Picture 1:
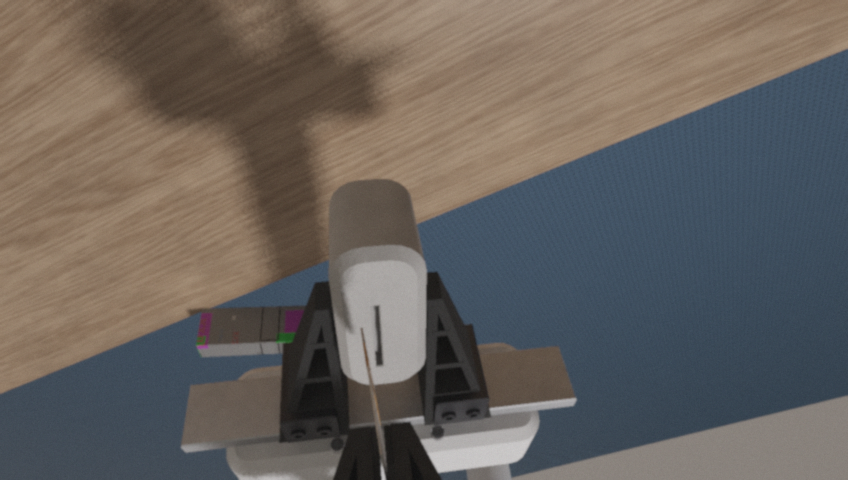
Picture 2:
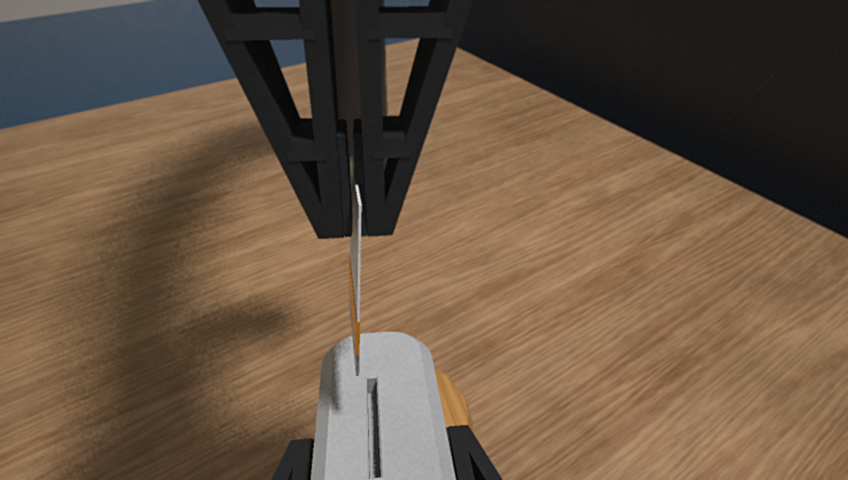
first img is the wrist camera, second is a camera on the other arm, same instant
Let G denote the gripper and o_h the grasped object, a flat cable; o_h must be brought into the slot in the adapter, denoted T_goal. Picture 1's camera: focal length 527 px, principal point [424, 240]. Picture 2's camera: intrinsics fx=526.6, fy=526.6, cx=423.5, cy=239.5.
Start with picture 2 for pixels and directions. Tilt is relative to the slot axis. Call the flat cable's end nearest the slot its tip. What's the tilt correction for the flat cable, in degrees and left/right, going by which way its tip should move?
3.9° right
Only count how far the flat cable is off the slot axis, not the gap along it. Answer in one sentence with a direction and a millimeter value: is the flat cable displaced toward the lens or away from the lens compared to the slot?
It is displaced 7.7 mm away from the lens.
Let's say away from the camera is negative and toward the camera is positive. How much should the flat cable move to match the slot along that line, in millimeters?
+7.7 mm
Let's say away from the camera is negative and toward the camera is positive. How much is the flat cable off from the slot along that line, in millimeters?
-7.7 mm
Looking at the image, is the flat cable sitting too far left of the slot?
Yes
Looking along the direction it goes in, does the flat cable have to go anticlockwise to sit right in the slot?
No
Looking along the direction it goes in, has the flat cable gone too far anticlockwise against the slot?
Yes
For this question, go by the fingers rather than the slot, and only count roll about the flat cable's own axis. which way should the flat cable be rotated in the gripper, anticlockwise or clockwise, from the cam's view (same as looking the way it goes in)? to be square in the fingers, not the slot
clockwise
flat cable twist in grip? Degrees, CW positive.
-3.7°
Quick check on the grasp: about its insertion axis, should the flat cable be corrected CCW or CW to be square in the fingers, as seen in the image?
CW
